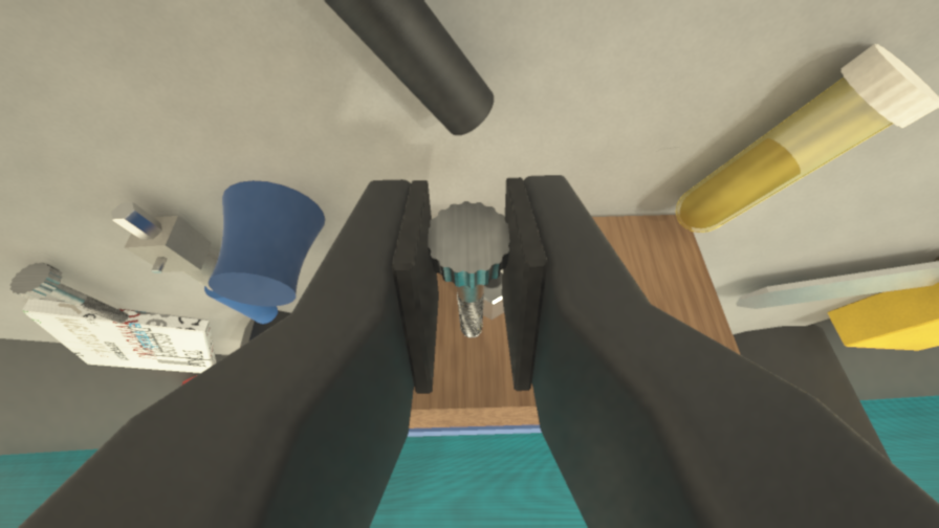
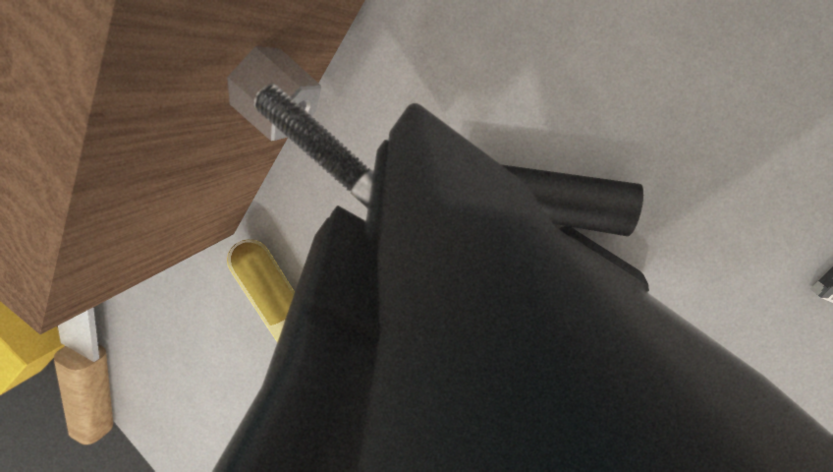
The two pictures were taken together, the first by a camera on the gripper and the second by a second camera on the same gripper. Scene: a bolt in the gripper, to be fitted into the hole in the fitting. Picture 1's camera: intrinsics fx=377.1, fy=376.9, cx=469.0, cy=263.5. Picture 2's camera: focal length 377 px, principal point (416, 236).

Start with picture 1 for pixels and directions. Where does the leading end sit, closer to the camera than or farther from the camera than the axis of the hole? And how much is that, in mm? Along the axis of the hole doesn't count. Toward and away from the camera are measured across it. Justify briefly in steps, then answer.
Picture 1: leading end at (471, 327), hole at (491, 276)
Picture 2: leading end at (265, 95), hole at (297, 114)
Let g be the gap along the axis, d the offset away from picture 1's camera, and s the offset to the right in picture 1
s ≈ -4.2 mm
In picture 1 it looks -11.7 mm out along the axis: 0.46 g + 0.88 d + 0.04 s = -11.7
In picture 2 it looks -5.1 mm out along the axis: 0.93 g + 0.35 d + 0.15 s = -5.1
Solving: g = 0.2 mm, d = -13.2 mm
Answer: closer, 13.2 mm
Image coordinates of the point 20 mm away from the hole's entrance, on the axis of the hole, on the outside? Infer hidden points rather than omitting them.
(495, 228)
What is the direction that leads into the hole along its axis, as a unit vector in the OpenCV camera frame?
[0.01, 0.49, 0.87]
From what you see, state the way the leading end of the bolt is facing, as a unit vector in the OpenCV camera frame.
[0.01, 0.49, 0.87]
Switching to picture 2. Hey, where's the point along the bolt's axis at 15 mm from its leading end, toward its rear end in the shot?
(340, 162)
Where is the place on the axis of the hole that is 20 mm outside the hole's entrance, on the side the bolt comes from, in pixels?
(378, 186)
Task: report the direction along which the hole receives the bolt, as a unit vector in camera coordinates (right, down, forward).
[-0.75, -0.67, -0.03]
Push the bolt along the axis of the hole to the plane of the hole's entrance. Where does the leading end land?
(264, 95)
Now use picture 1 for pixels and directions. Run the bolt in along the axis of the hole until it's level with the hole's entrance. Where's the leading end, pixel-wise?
(471, 327)
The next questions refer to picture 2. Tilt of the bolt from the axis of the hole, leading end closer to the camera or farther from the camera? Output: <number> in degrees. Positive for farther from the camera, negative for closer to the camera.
0
